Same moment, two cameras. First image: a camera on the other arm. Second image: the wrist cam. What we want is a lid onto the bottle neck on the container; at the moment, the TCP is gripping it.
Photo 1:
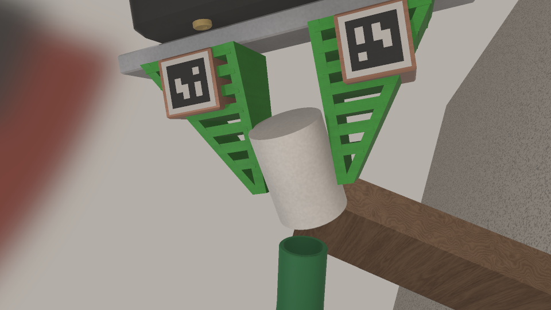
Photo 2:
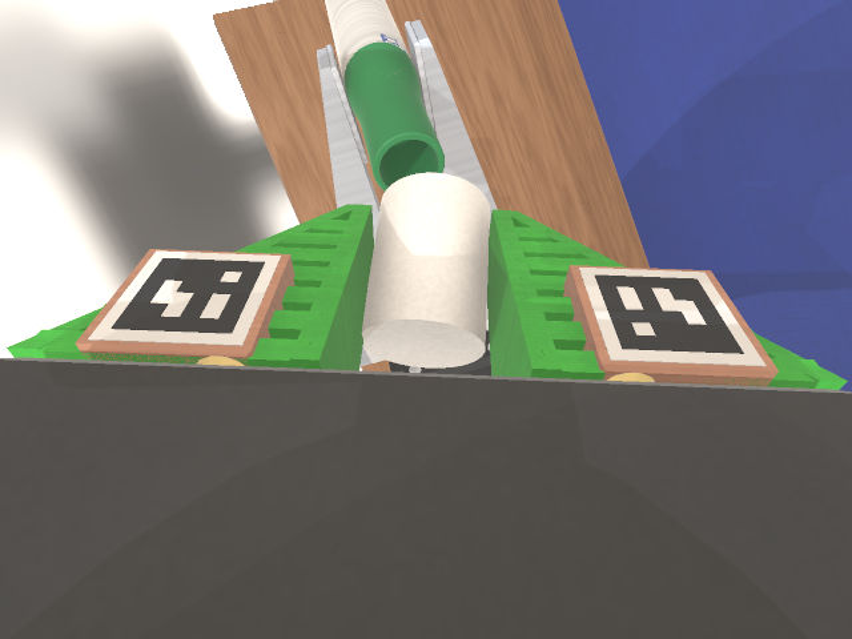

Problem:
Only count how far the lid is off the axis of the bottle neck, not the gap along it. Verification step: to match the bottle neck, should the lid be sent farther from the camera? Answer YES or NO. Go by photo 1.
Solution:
YES
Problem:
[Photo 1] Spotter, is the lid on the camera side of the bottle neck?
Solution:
Yes
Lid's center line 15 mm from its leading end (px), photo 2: (428, 279)
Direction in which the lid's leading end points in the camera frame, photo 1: [0.31, 0.88, 0.36]
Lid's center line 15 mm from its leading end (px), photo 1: (298, 164)
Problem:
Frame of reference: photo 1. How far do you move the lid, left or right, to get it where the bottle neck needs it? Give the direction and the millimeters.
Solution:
2.2 mm left
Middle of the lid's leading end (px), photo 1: (312, 209)
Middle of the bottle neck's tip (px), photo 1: (303, 245)
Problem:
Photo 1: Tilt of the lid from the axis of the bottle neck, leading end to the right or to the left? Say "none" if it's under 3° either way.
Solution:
Right
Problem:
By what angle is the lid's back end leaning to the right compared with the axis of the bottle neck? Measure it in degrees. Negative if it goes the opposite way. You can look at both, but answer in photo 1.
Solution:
-19
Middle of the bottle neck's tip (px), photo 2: (409, 167)
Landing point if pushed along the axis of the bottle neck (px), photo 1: (310, 248)
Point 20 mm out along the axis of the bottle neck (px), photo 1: (306, 182)
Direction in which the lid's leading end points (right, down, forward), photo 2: [0.09, -0.90, 0.43]
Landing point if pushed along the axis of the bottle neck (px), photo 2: (421, 171)
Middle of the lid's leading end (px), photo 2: (435, 209)
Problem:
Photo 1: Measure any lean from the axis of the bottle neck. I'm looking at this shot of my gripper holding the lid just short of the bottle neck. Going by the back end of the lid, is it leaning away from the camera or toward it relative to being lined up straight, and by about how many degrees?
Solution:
Toward the camera, 11°
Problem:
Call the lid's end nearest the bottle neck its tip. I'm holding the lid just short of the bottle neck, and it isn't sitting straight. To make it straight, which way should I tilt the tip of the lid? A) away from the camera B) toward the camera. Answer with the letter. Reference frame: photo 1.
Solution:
B
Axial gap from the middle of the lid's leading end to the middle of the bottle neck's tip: 12.6 mm
